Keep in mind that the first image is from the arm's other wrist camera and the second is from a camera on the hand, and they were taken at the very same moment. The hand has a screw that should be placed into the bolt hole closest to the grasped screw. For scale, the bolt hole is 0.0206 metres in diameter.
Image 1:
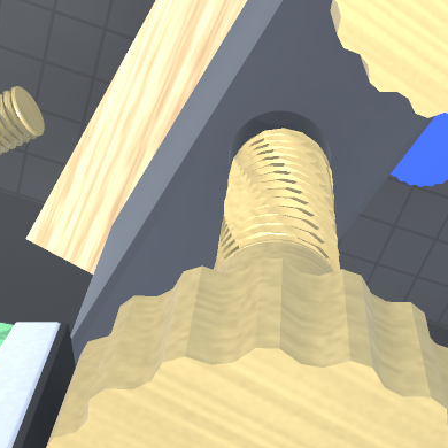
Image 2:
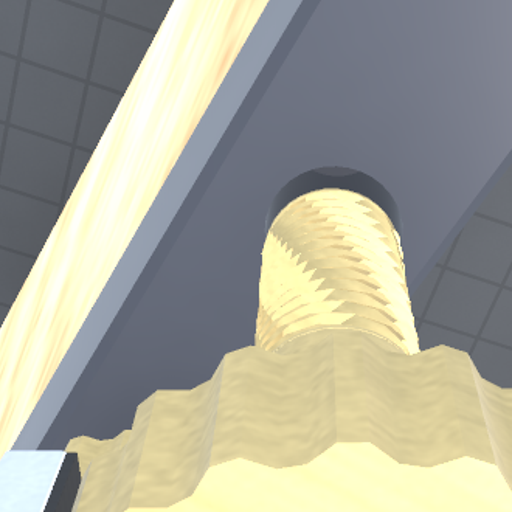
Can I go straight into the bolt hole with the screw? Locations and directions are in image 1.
Yes. It's lined up and straight, so guide it straight in.

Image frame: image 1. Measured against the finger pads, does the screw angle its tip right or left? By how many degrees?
2° right

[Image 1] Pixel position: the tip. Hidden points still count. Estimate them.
(281, 175)

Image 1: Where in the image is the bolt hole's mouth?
(279, 161)

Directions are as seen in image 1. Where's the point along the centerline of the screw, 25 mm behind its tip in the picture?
(278, 236)

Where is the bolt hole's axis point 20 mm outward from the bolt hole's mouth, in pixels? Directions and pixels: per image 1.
(280, 202)

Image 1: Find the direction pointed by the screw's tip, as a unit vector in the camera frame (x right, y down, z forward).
[0.03, -0.56, 0.83]

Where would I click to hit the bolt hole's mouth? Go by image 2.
(333, 233)

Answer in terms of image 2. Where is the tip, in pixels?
(332, 252)

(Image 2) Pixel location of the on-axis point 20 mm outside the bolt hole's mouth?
(332, 293)

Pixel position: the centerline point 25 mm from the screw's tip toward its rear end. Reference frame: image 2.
(334, 329)

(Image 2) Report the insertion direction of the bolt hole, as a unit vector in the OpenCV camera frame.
[0.01, -0.56, 0.83]

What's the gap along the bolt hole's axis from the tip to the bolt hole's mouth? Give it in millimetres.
7.1 mm

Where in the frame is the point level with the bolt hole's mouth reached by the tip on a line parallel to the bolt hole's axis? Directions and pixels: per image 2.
(332, 232)

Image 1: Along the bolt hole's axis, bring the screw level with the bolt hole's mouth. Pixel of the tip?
(280, 161)

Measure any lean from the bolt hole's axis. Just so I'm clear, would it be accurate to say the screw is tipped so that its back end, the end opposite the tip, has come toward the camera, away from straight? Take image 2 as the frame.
Yes
